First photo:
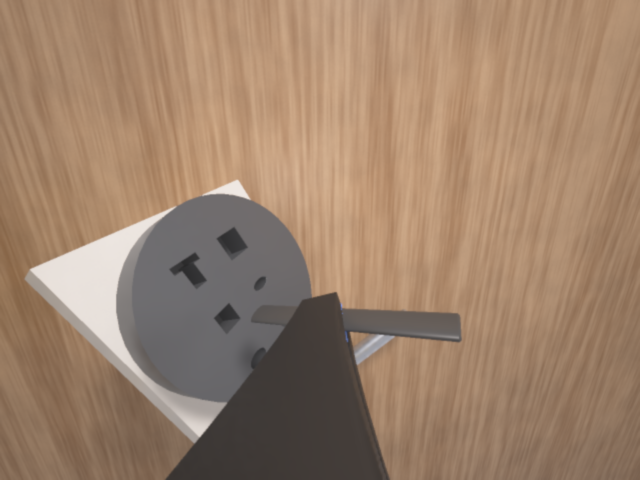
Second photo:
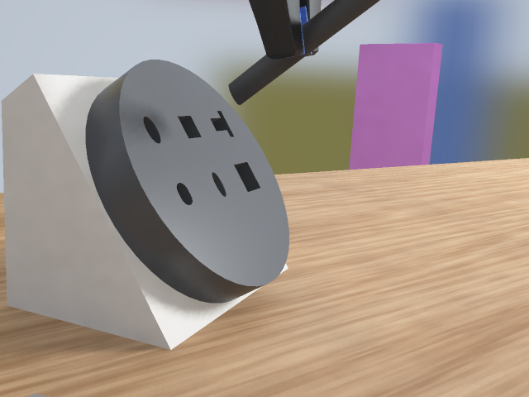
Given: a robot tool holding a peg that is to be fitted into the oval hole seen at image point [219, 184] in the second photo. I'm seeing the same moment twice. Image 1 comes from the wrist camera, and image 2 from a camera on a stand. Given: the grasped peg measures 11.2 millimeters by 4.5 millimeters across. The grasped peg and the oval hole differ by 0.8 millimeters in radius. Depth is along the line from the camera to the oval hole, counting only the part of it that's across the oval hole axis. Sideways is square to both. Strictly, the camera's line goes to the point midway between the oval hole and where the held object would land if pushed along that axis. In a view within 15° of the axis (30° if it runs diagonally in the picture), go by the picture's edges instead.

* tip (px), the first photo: (257, 313)
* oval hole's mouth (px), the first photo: (260, 283)
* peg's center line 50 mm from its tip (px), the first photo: (357, 320)
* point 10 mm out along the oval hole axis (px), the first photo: (271, 280)
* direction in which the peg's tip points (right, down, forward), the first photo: [-0.85, 0.10, 0.51]
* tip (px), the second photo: (233, 95)
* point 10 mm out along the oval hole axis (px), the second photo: (235, 174)
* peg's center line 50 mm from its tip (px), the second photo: (316, 31)
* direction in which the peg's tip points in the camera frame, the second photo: [-0.70, 0.41, 0.58]
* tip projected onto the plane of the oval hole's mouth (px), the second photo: (189, 124)
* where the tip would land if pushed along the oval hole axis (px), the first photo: (224, 318)
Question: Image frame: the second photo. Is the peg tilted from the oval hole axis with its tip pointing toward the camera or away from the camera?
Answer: away
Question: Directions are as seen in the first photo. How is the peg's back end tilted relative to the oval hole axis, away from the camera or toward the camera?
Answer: away
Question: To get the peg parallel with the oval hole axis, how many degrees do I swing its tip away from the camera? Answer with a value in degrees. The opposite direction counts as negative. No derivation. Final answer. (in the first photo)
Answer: 5
